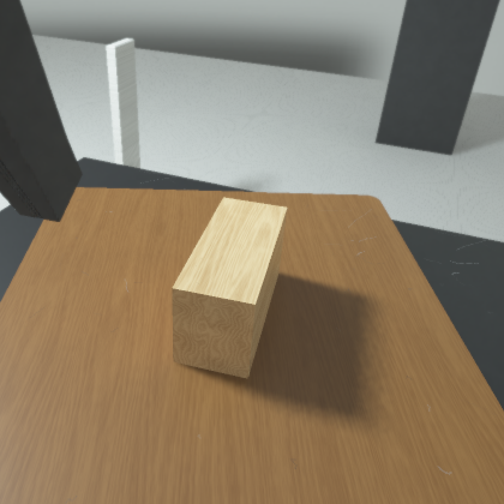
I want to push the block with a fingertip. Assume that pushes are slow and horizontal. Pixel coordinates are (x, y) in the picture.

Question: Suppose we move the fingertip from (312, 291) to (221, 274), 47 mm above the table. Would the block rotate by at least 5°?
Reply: Yes.
